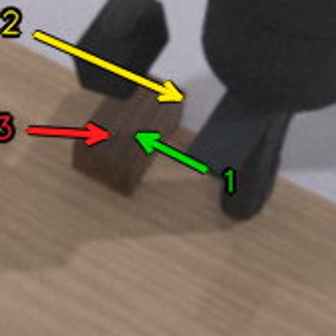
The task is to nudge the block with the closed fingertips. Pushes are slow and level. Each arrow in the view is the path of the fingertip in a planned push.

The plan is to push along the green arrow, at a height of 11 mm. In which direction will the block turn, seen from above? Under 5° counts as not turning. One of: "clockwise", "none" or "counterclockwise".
none
